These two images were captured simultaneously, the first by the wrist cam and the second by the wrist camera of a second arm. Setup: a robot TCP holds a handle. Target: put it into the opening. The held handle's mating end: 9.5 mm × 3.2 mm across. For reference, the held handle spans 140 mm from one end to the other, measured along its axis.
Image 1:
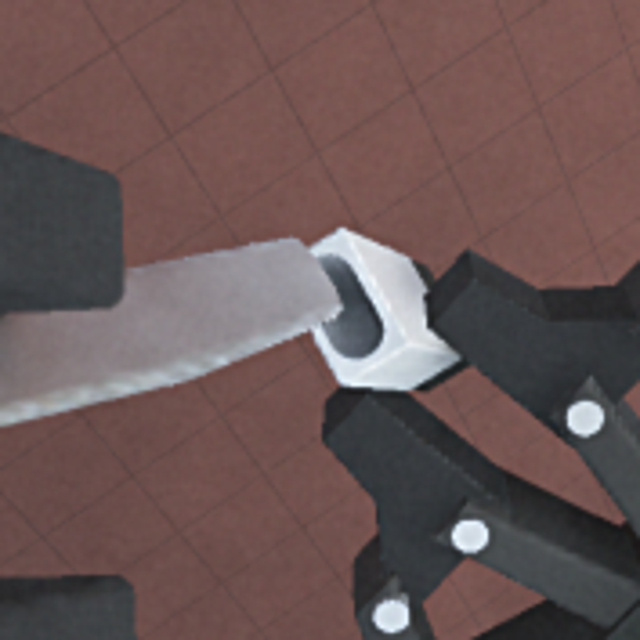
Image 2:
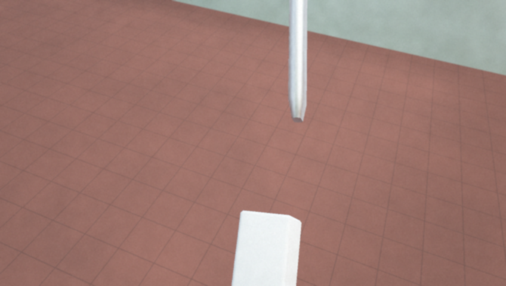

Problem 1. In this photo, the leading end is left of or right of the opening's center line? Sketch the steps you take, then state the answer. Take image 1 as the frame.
Leading end at [317, 277], opening at [342, 306]
Gap along the axis ≈ 20.5 mm
Pushed straight in, it lands at [363, 291]
Its miss has a component of 21.0 px right
Scale that way ≈ 8.6 px/mm
Offset = 21.0 / 8.6 = 2.4 mm
Answer: Right

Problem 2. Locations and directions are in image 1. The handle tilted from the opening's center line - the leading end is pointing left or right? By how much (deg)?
Left, 1 degree

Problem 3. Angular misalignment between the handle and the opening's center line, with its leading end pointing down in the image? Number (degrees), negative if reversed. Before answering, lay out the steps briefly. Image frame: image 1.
Leading end at [317, 277]
50 mm back along its center line: [162, 323]
If it were straight, that would be at [149, 224]
The difference has a component of 98.4 px down in the image
At about 13.38 px/mm, that's 98.4 / 13.38 = 7.4 mm
Its back end leans asin(7.4 / 50) = 9° that way, so its leading end points up in the image
Answer: -9

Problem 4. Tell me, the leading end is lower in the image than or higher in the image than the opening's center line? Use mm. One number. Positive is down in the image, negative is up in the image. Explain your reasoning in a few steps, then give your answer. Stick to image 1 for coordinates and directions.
Leading end at [317, 277], opening at [342, 306]
Gap along the axis ≈ 20.5 mm
Pushed straight in, it lands at [363, 291]
Its miss has a component of 15.0 px up in the image
Scale that way ≈ 8.82 px/mm
Offset = 15.0 / 8.82 = 1.7 mm
Answer: -1.7

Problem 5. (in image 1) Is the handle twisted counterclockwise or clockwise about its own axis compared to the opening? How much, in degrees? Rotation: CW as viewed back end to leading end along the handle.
Counterclockwise, 2 degrees
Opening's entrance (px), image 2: [273, 216]
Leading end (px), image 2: [297, 120]
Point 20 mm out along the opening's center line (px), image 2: [283, 121]
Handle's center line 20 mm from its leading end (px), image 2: [298, 30]
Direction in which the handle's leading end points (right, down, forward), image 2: [-0.02, 0.99, -0.12]
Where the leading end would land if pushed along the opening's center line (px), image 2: [288, 217]
